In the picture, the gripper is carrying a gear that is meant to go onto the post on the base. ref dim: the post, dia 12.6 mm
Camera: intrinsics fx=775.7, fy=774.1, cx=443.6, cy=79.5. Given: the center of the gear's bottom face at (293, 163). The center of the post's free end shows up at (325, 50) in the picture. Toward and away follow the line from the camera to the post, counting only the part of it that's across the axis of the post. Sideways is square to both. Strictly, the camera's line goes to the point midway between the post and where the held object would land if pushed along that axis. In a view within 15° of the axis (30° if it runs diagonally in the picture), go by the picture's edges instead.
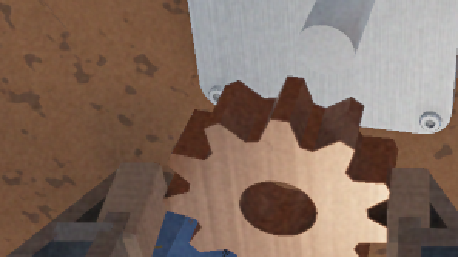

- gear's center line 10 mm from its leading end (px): (279, 204)
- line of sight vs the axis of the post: 37 deg
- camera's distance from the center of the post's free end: 16.6 cm
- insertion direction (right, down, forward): [0.11, -0.58, 0.81]
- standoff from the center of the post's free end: 34.7 mm
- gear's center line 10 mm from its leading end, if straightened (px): (277, 203)
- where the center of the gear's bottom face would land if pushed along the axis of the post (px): (337, 54)
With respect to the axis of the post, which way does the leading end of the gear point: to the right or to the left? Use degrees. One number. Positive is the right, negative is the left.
-3
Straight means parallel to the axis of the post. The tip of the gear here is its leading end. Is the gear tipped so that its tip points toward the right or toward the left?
Its tip points toward the left.
